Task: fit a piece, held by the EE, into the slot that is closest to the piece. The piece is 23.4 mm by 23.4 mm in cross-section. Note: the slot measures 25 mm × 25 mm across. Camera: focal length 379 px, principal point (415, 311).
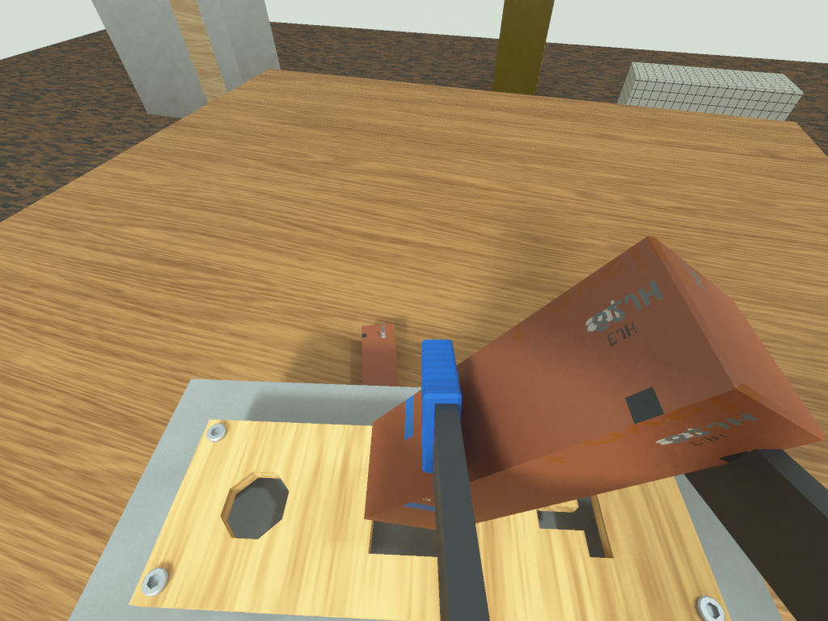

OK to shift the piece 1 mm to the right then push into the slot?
No. Tilt the piece's top 34° to the left and 3° toward the top of the picture, pivoting on its tip. Twist it 2° clockwise, as seen from its top. Then make that move, and slide it straight in.

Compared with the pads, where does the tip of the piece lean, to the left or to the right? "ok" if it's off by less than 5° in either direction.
Left

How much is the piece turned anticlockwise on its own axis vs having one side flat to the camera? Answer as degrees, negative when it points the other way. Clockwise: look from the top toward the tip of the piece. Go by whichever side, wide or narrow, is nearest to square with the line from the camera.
-28
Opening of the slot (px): (411, 510)
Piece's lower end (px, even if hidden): (406, 475)
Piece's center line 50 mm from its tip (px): (556, 409)
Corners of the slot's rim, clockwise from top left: (377, 469), (448, 473), (450, 557), (368, 553)
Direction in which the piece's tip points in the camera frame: [-0.56, 0.52, 0.65]
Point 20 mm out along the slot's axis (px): (410, 491)
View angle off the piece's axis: 36°
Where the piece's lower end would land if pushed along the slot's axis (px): (408, 509)
